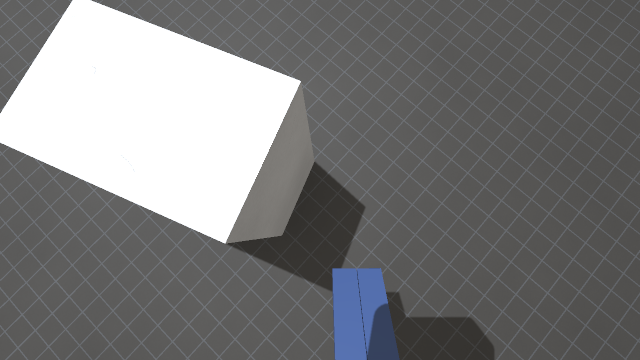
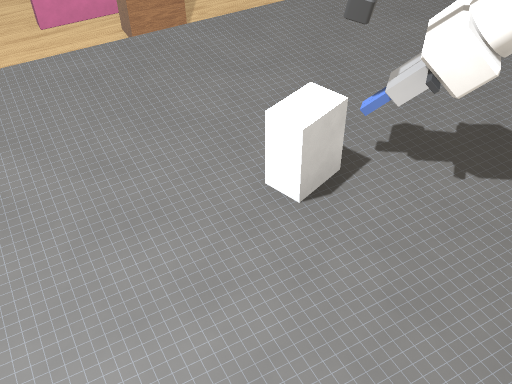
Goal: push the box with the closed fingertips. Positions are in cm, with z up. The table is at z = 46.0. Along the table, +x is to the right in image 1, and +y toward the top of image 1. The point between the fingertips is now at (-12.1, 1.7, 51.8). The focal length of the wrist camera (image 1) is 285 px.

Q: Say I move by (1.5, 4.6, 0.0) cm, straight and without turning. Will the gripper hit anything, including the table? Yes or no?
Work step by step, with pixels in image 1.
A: Path of the gripper's tip: (355, 276) to (394, 146)
Height above the table: 5.8 cm to 5.8 cm
Nothing is in the way.
Answer: No

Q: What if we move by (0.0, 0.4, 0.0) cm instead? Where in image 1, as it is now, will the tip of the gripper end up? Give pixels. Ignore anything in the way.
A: (355, 264)

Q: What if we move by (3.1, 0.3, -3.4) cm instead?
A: (415, 259)
